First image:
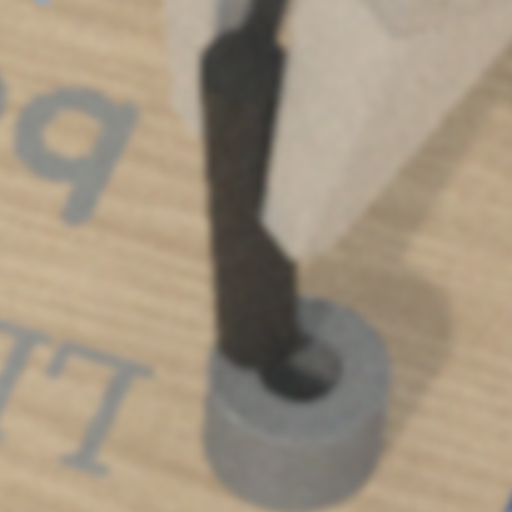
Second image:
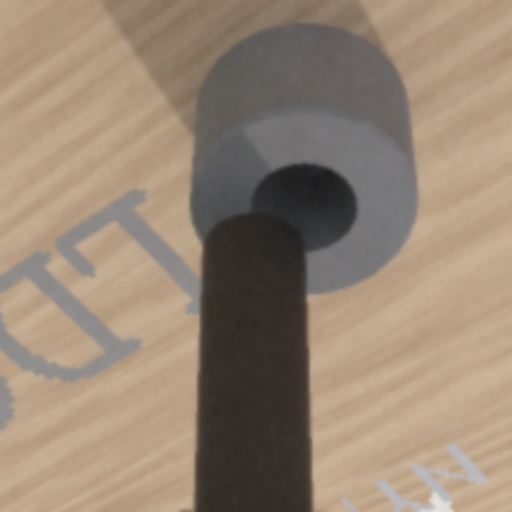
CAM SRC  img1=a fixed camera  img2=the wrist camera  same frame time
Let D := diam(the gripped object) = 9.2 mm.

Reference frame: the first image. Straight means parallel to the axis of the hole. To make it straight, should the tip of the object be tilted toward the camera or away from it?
The tip should be tilted 4° toward the camera.
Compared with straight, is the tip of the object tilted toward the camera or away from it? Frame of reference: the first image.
The tip is tilted 4° away from the camera.
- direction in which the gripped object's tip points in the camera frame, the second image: [0.01, -0.78, 0.63]
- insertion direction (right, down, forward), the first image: [0.02, 0.51, 0.86]
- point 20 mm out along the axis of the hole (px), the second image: (305, 359)
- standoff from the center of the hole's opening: 3 mm
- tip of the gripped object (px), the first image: (257, 336)
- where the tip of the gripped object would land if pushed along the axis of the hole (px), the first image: (256, 350)
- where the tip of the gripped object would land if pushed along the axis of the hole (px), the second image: (254, 234)
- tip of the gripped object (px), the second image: (253, 252)
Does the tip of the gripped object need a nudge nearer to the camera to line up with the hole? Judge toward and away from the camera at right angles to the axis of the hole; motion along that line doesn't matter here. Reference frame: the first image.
yes
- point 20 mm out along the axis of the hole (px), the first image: (310, 259)
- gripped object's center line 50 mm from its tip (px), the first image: (244, 74)
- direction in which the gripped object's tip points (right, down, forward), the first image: [0.10, 0.45, 0.89]
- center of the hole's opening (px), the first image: (299, 367)
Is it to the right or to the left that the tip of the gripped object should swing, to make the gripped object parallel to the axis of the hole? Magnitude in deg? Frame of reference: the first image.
left, 4°
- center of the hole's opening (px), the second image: (303, 208)
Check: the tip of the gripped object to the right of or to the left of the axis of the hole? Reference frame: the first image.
left
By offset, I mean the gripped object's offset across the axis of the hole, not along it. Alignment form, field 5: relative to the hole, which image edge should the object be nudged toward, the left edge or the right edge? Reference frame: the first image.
Right edge
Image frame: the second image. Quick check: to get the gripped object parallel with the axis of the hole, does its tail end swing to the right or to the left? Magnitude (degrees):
left, 1°
